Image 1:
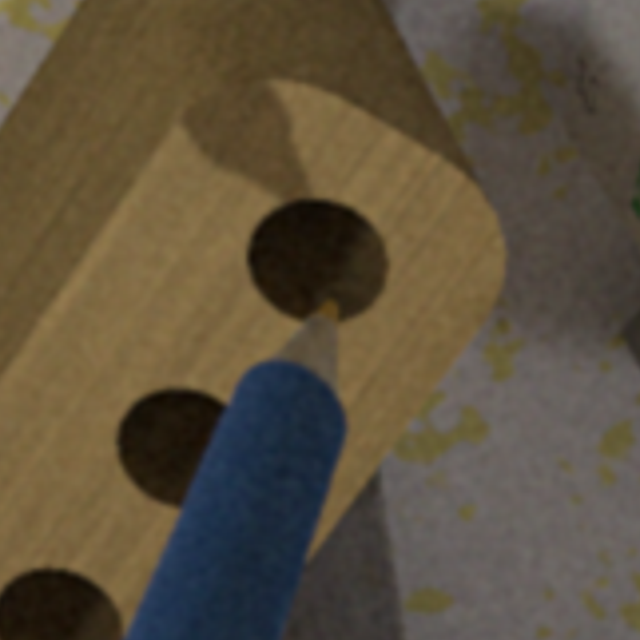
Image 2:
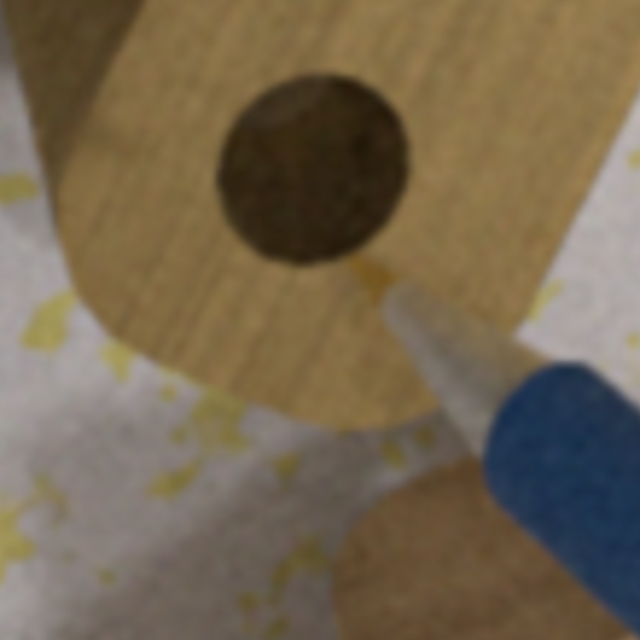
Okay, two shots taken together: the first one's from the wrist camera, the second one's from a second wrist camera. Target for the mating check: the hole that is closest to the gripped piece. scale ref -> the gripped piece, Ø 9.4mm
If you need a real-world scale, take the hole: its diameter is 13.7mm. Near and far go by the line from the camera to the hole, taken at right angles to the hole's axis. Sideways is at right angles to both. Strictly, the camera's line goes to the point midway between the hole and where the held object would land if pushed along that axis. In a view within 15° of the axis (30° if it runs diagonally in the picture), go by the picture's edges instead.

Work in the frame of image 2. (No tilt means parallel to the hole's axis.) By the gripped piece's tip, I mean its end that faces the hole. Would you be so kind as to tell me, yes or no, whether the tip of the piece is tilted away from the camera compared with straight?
No

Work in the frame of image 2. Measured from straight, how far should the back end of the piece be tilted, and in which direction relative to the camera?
11°, toward the camera

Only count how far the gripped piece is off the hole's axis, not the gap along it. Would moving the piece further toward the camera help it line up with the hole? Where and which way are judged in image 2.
Yes

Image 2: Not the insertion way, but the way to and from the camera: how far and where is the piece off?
1.6 mm too far from the camera

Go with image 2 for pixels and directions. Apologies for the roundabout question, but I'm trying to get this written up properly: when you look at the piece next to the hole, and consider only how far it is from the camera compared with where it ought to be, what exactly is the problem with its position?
It's too far from the camera

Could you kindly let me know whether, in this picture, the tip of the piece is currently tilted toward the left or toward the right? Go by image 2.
The tip is tilted toward the left.
